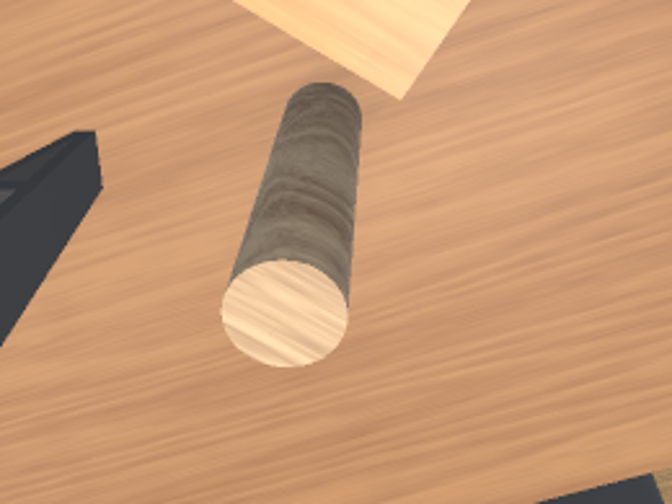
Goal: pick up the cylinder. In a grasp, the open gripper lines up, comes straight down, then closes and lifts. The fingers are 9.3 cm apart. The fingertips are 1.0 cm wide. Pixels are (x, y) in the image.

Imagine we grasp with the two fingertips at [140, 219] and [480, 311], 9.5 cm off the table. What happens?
It's held firmly, and lifts cleanly.
